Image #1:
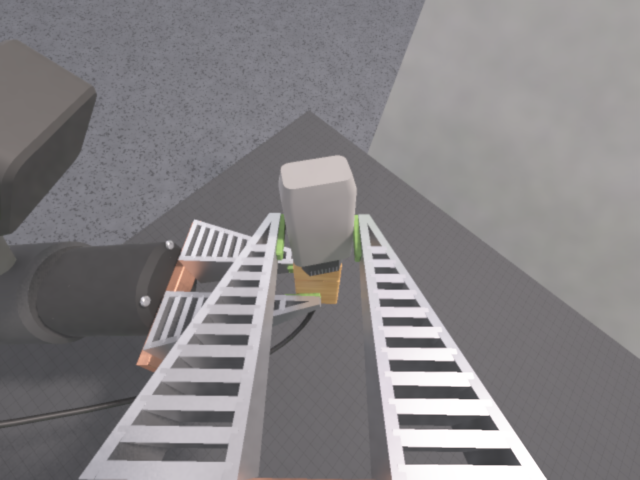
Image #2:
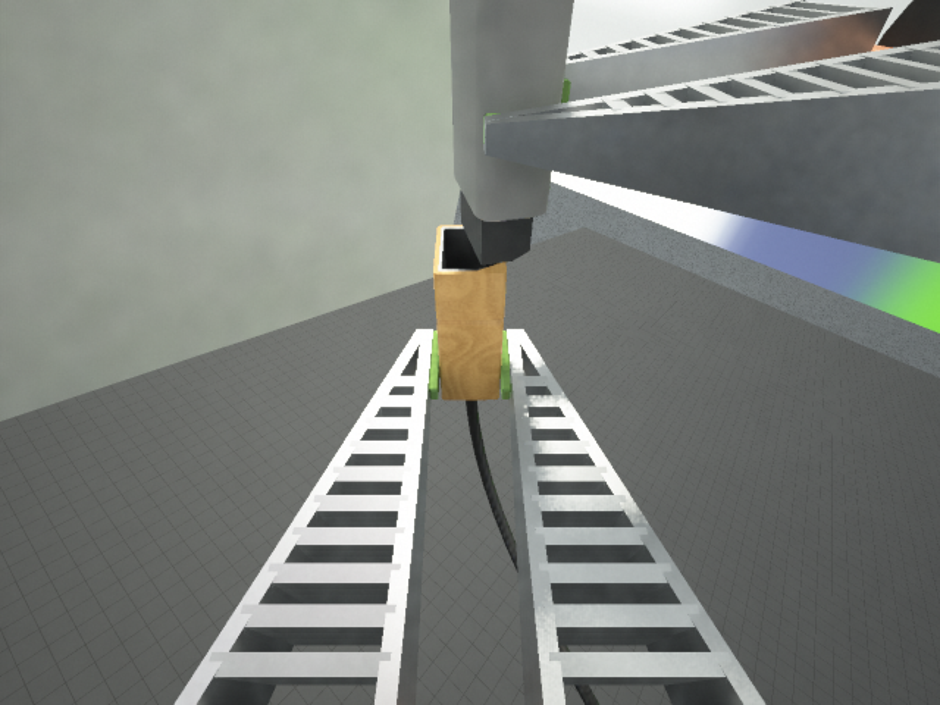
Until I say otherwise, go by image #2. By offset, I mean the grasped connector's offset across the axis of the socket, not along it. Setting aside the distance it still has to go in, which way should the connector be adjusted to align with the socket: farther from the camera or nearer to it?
Nearer

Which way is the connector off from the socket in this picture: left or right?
right

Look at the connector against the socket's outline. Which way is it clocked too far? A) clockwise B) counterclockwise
B

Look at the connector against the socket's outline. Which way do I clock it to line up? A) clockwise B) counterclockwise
A

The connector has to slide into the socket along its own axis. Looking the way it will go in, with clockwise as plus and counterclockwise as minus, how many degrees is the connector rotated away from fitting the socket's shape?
-12.9°

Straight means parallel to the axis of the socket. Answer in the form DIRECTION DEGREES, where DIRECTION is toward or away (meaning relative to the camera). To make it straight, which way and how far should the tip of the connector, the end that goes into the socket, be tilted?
toward 3.0
